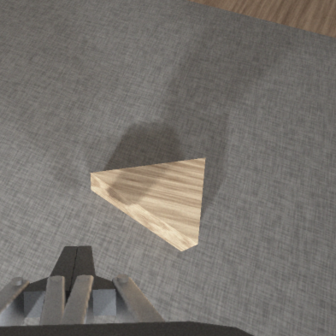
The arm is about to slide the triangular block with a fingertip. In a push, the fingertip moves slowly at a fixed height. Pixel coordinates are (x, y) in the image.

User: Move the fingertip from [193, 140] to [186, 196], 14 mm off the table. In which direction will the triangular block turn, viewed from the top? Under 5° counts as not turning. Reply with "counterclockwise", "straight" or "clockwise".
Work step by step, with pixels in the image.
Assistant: In the image, it goes mostly down.
The center of mass is at [158, 197].
The push's line passes right of the center of mass.
Pushing down, right of the center of mass, turns it clockwise.
Answer: clockwise
